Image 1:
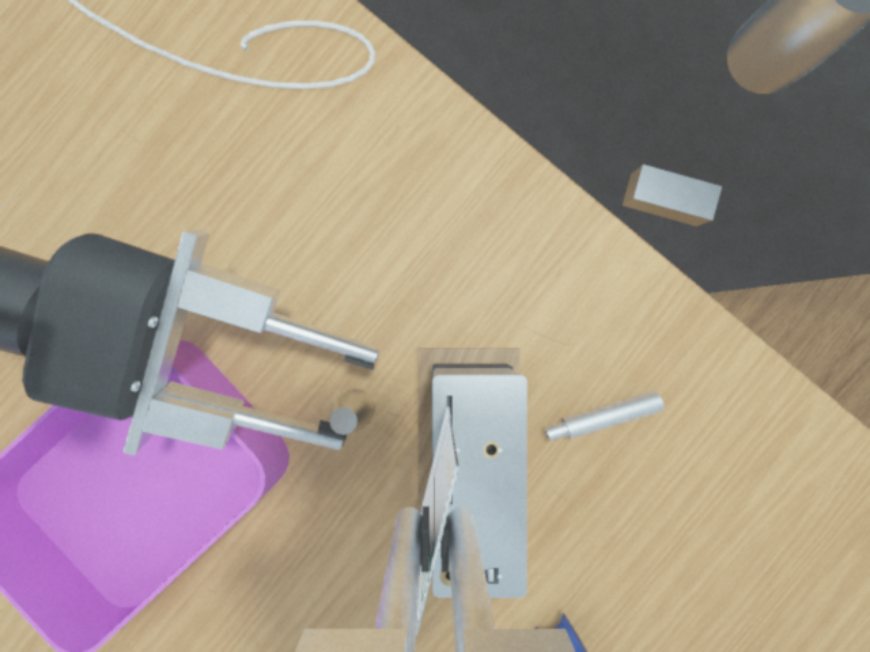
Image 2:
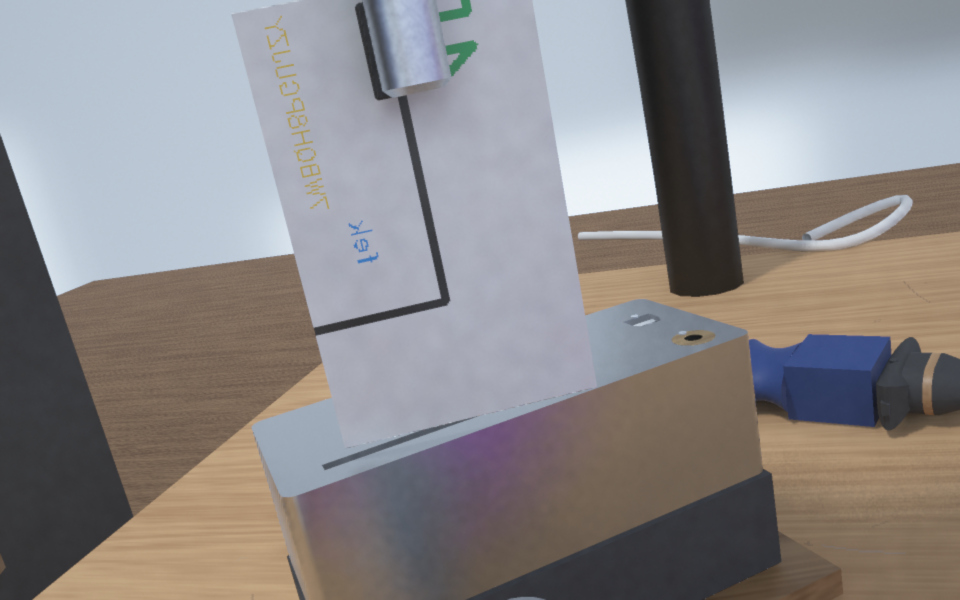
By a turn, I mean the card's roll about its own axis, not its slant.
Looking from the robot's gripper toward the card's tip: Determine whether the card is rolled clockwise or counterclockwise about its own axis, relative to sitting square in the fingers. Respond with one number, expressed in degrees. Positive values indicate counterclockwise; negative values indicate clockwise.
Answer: -14
